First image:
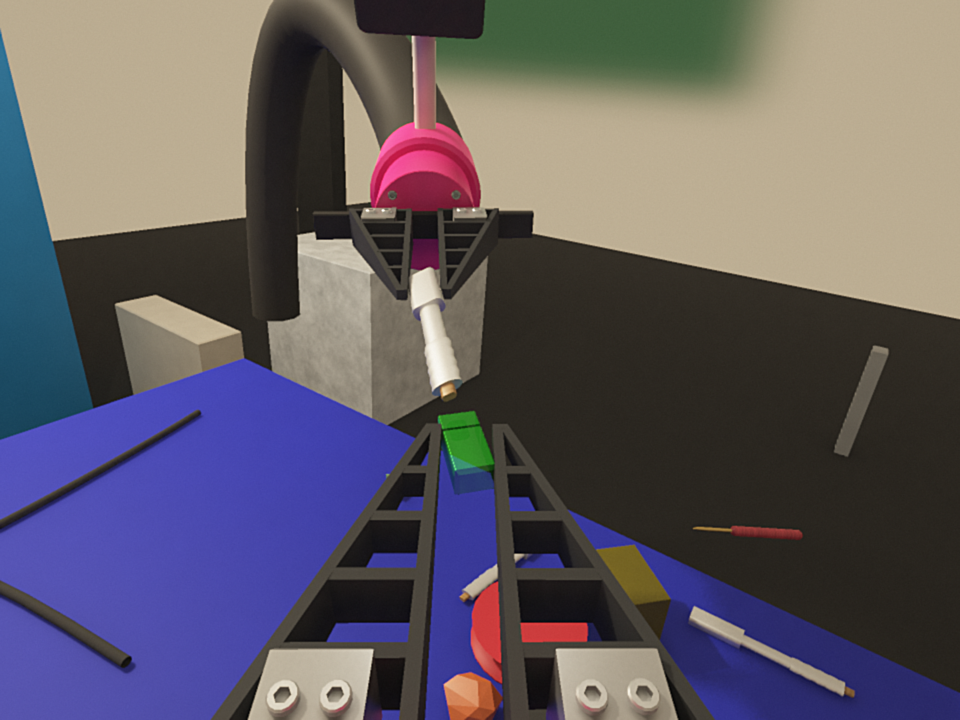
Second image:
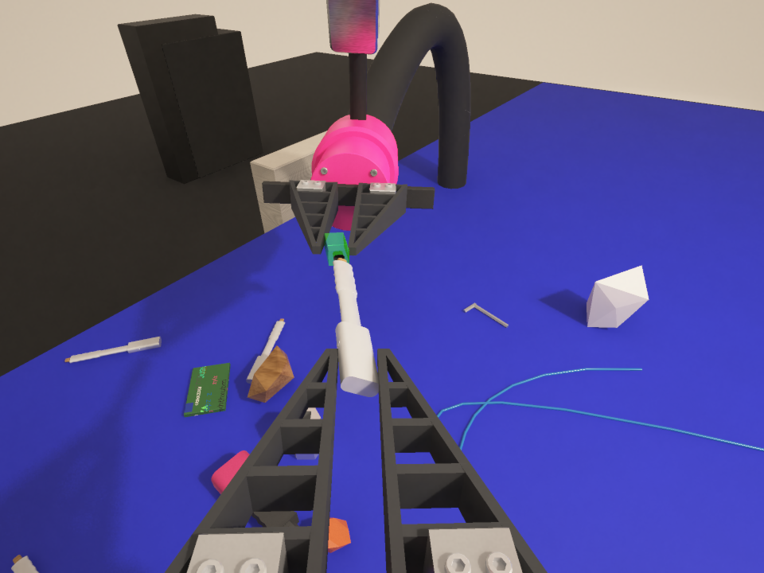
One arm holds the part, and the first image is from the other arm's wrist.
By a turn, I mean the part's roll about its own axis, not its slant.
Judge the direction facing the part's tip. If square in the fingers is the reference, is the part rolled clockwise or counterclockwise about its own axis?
Counterclockwise
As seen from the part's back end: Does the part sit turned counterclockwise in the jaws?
No
